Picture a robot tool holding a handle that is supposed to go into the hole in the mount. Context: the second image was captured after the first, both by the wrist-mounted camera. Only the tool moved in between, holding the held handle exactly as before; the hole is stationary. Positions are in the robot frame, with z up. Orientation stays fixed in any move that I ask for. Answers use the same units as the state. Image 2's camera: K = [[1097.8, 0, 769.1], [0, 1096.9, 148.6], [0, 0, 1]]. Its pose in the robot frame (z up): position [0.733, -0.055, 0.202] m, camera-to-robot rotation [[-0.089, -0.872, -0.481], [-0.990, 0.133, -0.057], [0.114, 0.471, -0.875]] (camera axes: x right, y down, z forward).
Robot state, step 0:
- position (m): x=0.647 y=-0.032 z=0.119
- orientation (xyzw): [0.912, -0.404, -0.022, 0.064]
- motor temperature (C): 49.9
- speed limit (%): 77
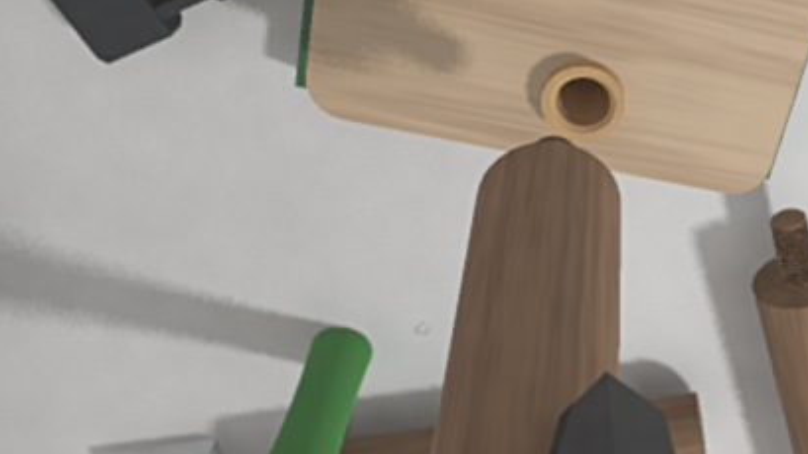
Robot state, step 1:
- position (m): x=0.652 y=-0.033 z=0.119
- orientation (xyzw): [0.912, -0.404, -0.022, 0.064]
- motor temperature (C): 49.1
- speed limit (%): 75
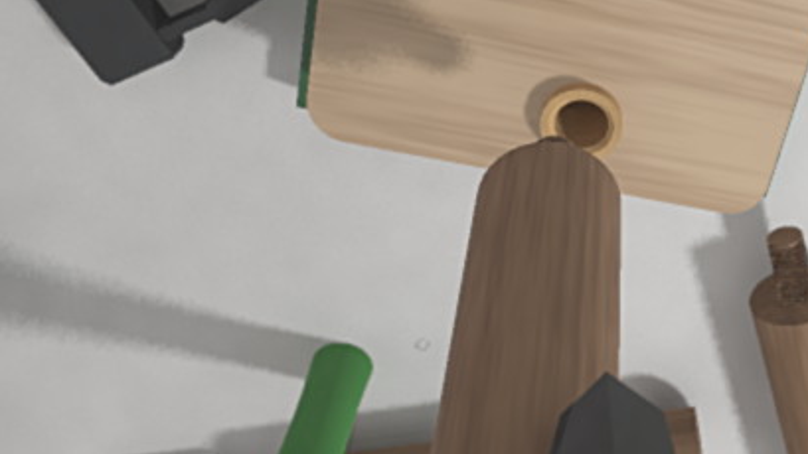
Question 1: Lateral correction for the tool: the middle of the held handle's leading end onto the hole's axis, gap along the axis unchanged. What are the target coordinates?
x=0.648 y=-0.036 z=0.119
